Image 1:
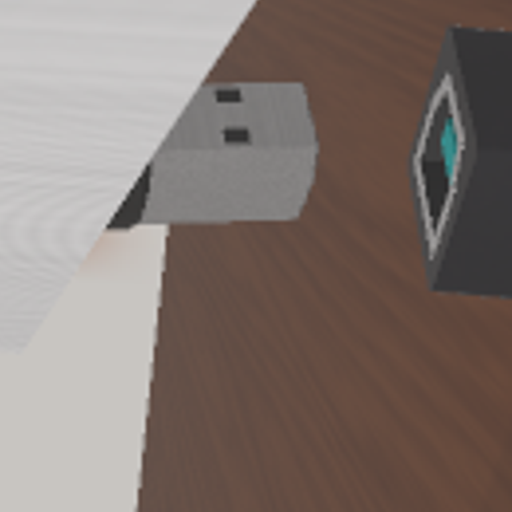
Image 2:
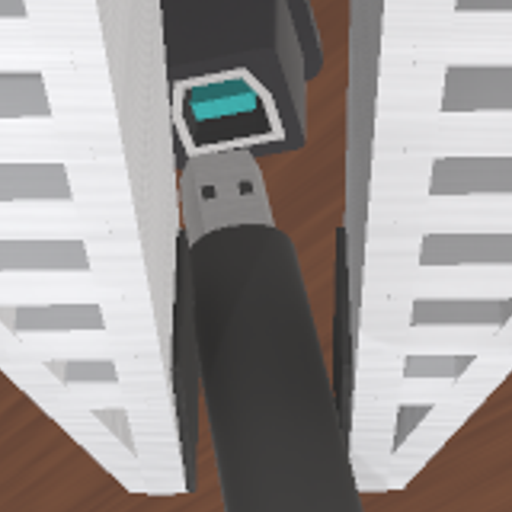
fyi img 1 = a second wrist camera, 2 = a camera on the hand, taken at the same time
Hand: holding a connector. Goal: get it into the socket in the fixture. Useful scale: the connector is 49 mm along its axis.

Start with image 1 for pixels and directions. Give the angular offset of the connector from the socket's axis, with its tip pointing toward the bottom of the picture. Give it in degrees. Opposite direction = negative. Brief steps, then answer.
Tip at (300, 144)
10 mm back along its center line: (162, 148)
If it were straight, that would be at (160, 131)
The difference has a component of 16.6 px toward the bottom of the picture
At about 14.05 px/mm, that's 16.6 / 14.05 = 1.2 mm
Its back end leans asin(1.2 / 10) = 7° that way, so its tip points toward the top of the picture
Answer: -7
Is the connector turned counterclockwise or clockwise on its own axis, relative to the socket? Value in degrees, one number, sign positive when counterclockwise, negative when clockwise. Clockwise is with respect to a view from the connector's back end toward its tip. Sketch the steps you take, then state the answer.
Across its tip, its midline runs from (289, 99) to (311, 190)
Matched to the socket, that would run from (287, 108) to (314, 181)
So it's rolled about 14° clockwise
Answer: -14
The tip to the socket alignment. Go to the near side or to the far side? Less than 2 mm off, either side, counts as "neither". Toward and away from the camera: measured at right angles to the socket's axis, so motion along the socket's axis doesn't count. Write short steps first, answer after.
Image 1: tip at (300, 144), socket at (439, 157)
Image 2: tip at (220, 179), socket at (223, 112)
Let g be the gap along the axis, d the offset away from image 1's camera, and s the offset downward in image 1
s ≈ 0.0 mm
In image 1 it looks 9.6 mm out along the axis: 0.97 g + 0.24 d = 9.6
In image 2 it looks 0.0 mm across the axis (right is positive): -0.54 d + 0.84 s = 0.0
Solving: g = 9.9 mm, d = 0.0 mm
Answer: neither
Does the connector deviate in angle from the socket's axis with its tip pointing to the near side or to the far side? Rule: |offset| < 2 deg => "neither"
far side
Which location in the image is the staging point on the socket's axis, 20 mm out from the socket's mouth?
(158, 131)
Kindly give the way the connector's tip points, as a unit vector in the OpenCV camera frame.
[0.99, -0.03, 0.10]
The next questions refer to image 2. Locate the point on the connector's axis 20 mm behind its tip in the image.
(252, 327)
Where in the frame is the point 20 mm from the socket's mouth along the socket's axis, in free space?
(217, 254)
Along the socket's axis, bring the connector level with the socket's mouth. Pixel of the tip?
(223, 112)
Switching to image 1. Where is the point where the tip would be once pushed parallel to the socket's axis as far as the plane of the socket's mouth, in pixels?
(439, 157)
